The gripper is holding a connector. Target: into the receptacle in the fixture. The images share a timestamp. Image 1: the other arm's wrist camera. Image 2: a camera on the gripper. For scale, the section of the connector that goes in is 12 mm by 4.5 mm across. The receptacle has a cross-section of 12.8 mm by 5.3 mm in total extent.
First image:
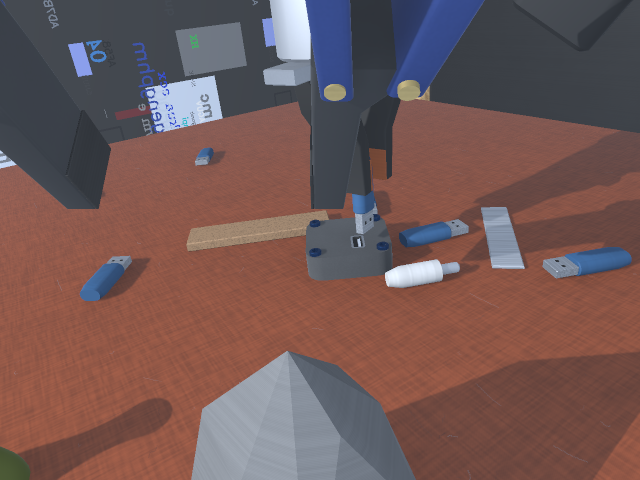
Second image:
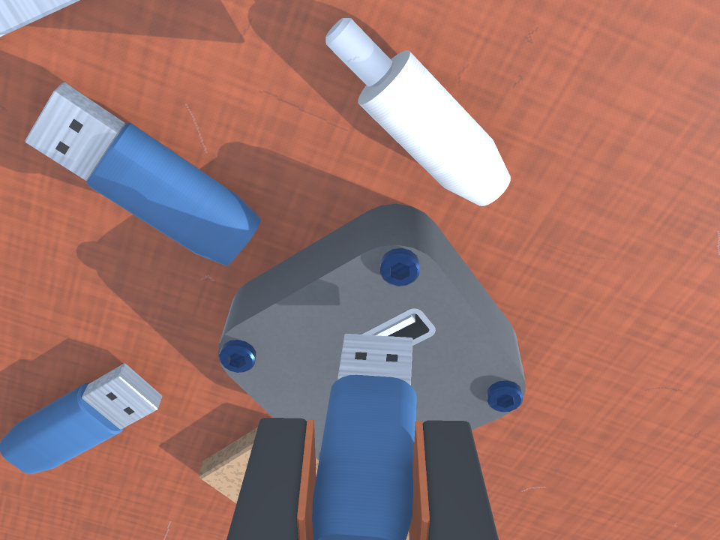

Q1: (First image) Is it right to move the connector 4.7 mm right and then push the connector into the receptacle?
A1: Not yet. That move goes the wrong way. Swing the connector's tail end 3.0° to the near side, pivoting on its tip. Twist it 35.8° counterclockwise, as seen from its tail end. Shift the connector 4.7 mm left. Then slide it straight in.
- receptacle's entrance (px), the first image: [357, 241]
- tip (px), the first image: [365, 229]
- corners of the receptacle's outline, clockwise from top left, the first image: [352, 236], [361, 236], [363, 246], [353, 247]
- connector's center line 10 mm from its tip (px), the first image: [364, 213]
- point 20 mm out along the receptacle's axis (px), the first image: [355, 209]
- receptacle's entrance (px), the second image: [394, 336]
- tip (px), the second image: [378, 344]
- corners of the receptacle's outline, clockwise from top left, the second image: [358, 341], [415, 312], [430, 330], [374, 359]
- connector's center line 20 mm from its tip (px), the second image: [369, 430]
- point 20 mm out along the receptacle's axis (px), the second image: [393, 414]
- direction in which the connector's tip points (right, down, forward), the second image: [0.09, -0.59, 0.80]
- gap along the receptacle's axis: 6.7 mm
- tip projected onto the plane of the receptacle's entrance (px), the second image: [379, 320]
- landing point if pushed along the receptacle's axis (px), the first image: [365, 240]
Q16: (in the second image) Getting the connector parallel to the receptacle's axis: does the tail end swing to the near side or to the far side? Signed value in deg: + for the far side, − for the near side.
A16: -1.6
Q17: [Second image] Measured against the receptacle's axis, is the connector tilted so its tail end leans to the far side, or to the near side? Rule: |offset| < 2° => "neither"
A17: neither
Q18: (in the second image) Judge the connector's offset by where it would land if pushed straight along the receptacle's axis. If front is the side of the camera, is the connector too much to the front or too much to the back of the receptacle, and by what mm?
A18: Too much to the front, 3.7 mm.
